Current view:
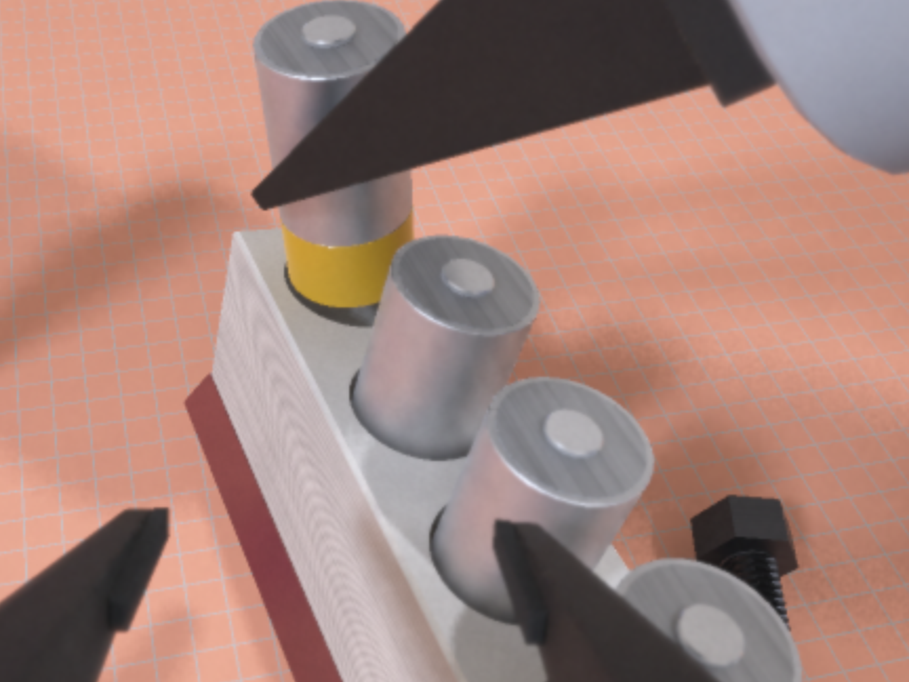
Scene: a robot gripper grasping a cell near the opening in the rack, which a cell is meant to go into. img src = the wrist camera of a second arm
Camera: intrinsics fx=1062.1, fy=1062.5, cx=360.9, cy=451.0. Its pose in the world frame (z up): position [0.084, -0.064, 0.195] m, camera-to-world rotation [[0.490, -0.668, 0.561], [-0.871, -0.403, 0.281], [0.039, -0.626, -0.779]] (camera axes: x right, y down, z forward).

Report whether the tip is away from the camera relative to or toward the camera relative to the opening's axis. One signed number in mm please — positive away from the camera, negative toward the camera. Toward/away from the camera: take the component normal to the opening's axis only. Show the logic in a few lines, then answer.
Tip at (351, 265), opening at (351, 281)
Gap along the axis ≈ 3.6 mm
Pushed straight in, it lands at (348, 279)
Its miss has a component of 1.3 px away from the camera
Scale that way ≈ 2.95 px/mm
Offset = 1.3 / 2.95 = 0.4 mm
Answer: 0.4
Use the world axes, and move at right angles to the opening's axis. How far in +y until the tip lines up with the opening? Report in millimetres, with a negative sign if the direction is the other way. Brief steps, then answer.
Move right ≈ 0.7 mm, along [0.33, -0.93, -0.16]
Move away from the camera ≈ -0.4 mm, along [0.93, 0.35, -0.10]
y: 0.7 × -0.93 + -0.4 × 0.35 = -0.8 mm
Answer: -0.8
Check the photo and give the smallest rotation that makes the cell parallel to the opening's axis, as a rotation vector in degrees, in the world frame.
[13, 10, -1]
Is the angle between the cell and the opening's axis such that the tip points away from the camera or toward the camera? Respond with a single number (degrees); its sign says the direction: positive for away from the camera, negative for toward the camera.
5
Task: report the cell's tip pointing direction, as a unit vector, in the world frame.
[0.03, -0.11, -0.99]
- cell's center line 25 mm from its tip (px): (341, 161)
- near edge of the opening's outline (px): (340, 323)
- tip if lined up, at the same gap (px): (354, 267)
